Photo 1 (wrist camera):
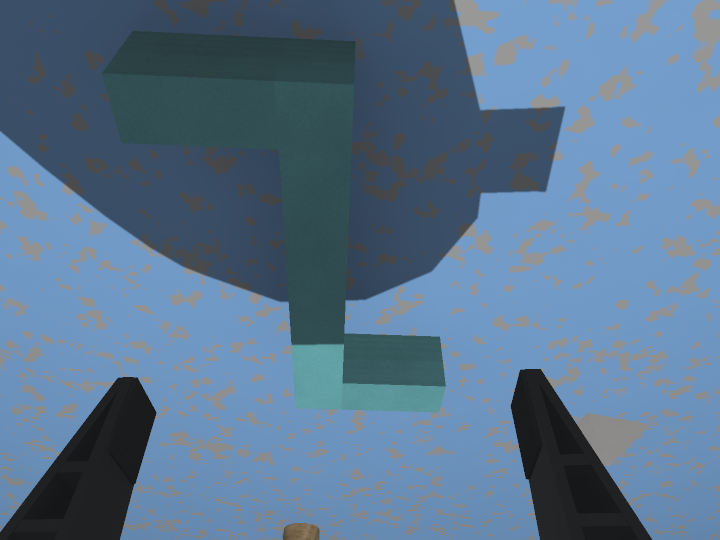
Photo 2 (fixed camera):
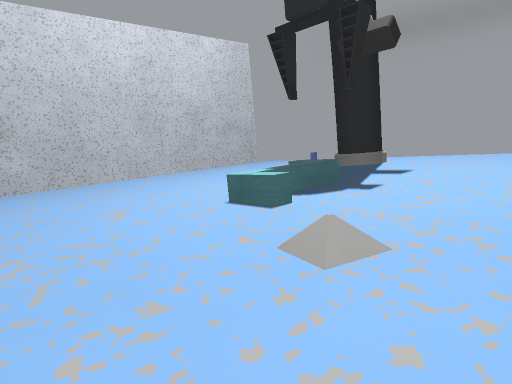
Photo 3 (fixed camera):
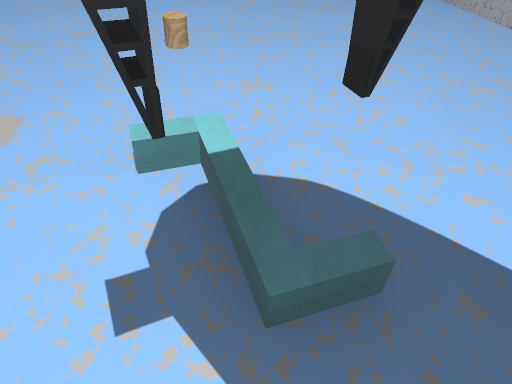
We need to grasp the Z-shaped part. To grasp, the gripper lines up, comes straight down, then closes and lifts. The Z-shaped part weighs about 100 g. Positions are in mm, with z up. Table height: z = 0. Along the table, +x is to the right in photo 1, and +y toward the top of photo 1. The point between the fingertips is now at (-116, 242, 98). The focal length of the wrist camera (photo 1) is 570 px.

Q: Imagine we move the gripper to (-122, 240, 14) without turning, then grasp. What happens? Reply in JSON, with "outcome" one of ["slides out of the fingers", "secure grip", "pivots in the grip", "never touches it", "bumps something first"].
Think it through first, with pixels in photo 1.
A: Open fingertips: (207, 155) and (439, 148)
Their height above the table: 14 mm
Way in: clear.
The fingers overlap it by 12 mm from their tips.
Width at the pads: 20 mm
Once gripped, the pads press on it about 5° from head-on.
Weight: about 100 g
Center of mass: (319, 263), 46 mm horizontally from the middle of where it's gripped
The pads can hold that.
Answer: {"outcome": "secure grip"}

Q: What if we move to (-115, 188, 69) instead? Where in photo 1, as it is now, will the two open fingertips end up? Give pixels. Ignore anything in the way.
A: (229, 414) and (466, 410)

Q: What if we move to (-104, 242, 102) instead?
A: (210, 415) and (590, 409)
